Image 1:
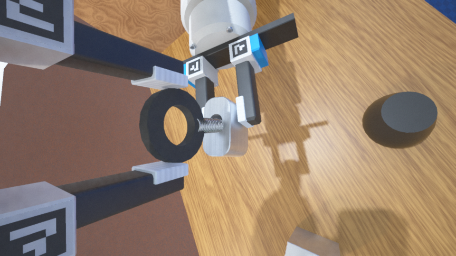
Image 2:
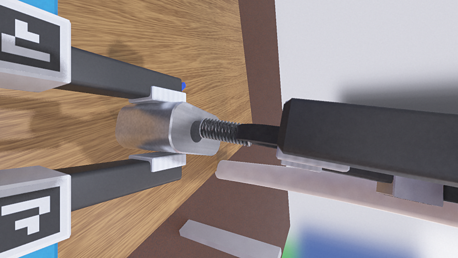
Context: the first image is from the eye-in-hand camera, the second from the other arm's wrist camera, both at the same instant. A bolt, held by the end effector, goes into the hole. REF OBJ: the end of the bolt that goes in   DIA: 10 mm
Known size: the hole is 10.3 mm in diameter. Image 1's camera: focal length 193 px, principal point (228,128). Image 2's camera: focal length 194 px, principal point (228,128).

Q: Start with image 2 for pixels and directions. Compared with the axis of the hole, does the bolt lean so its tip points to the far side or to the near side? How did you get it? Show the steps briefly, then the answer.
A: If it were straight, the bolt would be seen about 57° from end-on
It's seen about 64° from end-on
Its back end leans 64 - 57 = 7° to the far side, so its tip points to the near side
So: Near side

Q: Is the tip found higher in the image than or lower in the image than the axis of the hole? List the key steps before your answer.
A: Tip at (203,127), hole at (197,131)
Gap along the axis ≈ 1.0 mm
Pushed straight in, it lands at (201,127)
Its miss has a component of 4.0 px toward the top of the picture
Scale that way ≈ 2.12 px/mm
Offset = 4.0 / 2.12 = 1.9 mm
So: Higher

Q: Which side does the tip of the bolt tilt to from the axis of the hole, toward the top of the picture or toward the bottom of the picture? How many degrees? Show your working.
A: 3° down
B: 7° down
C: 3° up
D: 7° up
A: Tip at (203,127)
30 mm back along its center line: (265,138)
If it were straight, that would be at (264,128)
The difference has a component of 9.4 px toward the bottom of the picture
At about 2.38 px/mm, that's 9.4 / 2.38 = 3.9 mm
Its back end leans asin(3.9 / 30) = 7° that way, so its tip points toward the top of the picture
So: D

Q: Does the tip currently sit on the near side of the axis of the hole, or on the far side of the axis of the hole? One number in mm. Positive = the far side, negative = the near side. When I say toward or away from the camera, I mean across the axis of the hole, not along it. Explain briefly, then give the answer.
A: Image 2: tip at (203,127), hole at (197,131)
Image 1: tip at (217,125), hole at (215,121)
Let g be the gap along the axis, d the offset away from image 2's camera, and s the offset downward in image 2
s ≈ -1.9 mm
In image 2 it looks 2.9 mm out along the axis: 0.82 g + 0.58 d + 0.01 s = 2.9
In image 1 it looks 2.4 mm across the axis (down is positive): 0.88 d + 0.48 s = 2.4
Solving: g = 0.9 mm, d = 3.8 mm
So: 3.8

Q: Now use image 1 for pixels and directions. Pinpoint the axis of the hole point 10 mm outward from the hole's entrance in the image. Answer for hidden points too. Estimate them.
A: (207,118)

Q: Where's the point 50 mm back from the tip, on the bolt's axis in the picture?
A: (154,125)

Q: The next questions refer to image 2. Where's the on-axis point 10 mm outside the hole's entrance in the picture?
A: (215,132)

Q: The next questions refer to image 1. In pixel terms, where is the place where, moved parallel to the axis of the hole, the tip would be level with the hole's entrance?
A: (218,125)

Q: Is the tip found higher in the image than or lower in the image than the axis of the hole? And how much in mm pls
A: Lower, 2.4 mm
